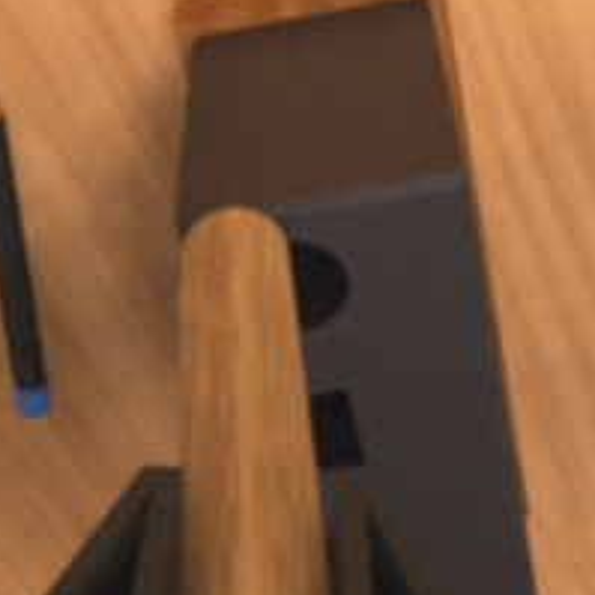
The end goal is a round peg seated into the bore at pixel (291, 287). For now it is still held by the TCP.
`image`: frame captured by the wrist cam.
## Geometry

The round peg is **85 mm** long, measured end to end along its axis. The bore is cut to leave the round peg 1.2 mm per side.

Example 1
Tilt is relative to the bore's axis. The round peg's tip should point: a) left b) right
b
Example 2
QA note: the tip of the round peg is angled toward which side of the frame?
Left
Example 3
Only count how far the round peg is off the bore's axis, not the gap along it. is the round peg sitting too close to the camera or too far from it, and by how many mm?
too close to the camera, 8.5 mm
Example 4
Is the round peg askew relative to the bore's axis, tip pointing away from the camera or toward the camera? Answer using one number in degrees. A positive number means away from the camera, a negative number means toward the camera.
8
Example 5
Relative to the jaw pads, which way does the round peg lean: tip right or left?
Left
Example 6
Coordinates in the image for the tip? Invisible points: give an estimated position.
(234, 248)
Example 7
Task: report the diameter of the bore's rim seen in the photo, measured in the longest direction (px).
117 px
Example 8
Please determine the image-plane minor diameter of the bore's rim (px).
90 px
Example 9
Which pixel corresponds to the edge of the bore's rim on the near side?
(292, 240)
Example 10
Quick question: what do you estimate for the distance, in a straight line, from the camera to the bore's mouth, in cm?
20.5 cm
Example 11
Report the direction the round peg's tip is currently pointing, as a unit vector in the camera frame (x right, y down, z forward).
[-0.03, -0.40, 0.92]
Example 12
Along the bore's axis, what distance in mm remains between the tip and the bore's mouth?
1.0 mm
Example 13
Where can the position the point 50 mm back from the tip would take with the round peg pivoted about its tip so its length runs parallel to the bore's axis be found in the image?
(224, 505)
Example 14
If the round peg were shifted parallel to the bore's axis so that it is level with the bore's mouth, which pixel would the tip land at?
(234, 243)
